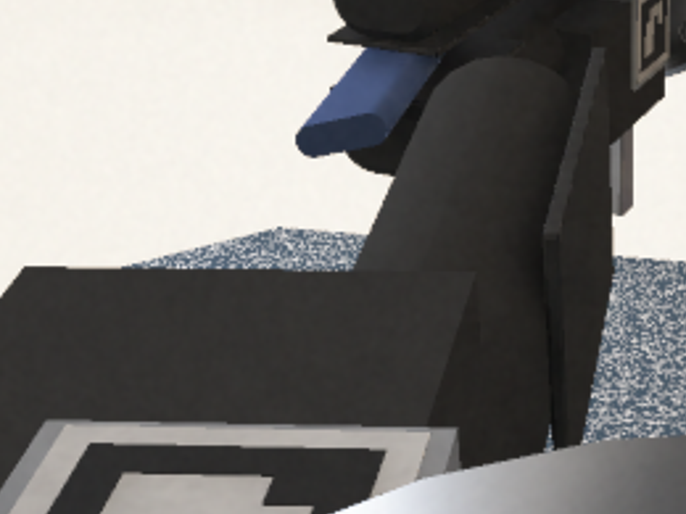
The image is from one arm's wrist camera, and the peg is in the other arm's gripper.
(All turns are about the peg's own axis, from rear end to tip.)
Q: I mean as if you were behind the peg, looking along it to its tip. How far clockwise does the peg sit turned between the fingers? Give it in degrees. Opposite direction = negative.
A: 16
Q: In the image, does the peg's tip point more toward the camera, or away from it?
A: Toward
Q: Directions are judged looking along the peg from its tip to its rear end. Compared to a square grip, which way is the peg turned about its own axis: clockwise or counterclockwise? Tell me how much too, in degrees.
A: Counterclockwise, 16°
